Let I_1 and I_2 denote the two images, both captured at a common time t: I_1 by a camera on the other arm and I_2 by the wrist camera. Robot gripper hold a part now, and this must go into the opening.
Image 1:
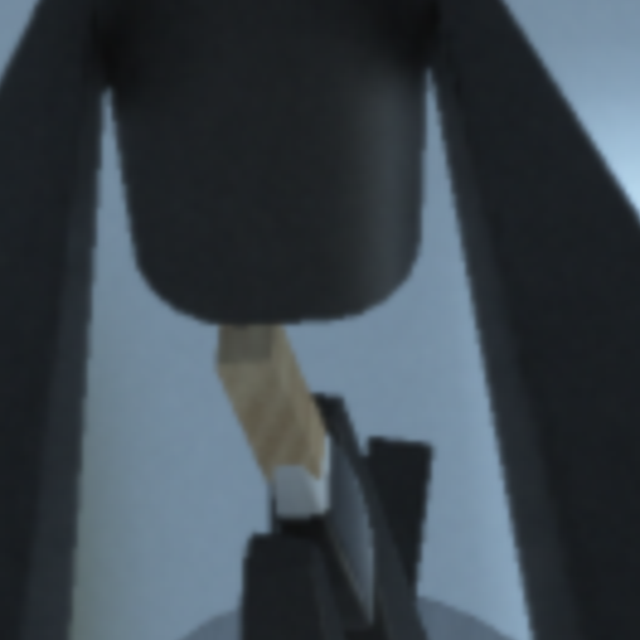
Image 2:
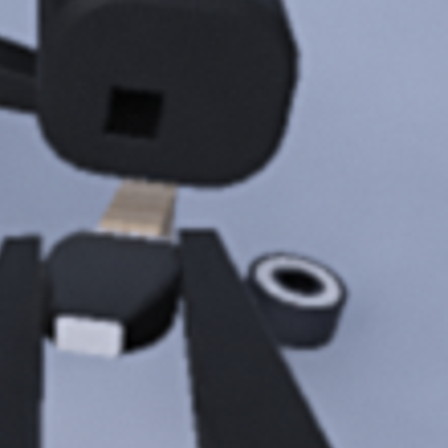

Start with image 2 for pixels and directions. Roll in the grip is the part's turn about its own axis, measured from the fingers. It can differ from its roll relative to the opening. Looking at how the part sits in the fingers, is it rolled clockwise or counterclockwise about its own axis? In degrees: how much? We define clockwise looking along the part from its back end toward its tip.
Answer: clockwise, 8 degrees

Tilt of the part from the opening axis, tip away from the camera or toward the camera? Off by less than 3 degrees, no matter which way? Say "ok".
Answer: away

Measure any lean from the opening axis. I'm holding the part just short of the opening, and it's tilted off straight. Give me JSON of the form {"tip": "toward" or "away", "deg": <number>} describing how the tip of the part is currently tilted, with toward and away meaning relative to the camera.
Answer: {"tip": "away", "deg": 15}

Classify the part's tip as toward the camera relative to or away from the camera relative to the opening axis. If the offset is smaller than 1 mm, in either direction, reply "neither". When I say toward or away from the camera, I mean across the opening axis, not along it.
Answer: neither

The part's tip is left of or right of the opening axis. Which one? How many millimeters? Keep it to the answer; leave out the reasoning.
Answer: right, 0.3 mm

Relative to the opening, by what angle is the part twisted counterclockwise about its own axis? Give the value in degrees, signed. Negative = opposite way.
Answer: 5

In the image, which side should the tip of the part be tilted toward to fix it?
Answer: Left
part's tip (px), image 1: x=245, y=338
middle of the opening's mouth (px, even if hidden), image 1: x=237, y=216
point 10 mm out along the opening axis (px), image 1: x=242, y=275
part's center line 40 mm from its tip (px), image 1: x=349, y=581
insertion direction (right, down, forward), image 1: [-0.07, -0.64, -0.77]
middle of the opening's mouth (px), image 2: x=134, y=115
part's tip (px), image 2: x=147, y=208
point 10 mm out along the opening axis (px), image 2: x=138, y=154
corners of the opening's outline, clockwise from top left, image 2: x=112, y=88, x=164, y=95, x=155, y=141, x=104, y=135
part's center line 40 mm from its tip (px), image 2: x=96, y=318
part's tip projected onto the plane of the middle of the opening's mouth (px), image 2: x=137, y=117
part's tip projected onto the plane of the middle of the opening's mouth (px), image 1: x=235, y=212

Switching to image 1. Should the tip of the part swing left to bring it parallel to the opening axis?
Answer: no

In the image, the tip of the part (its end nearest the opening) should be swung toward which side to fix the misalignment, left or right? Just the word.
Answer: right
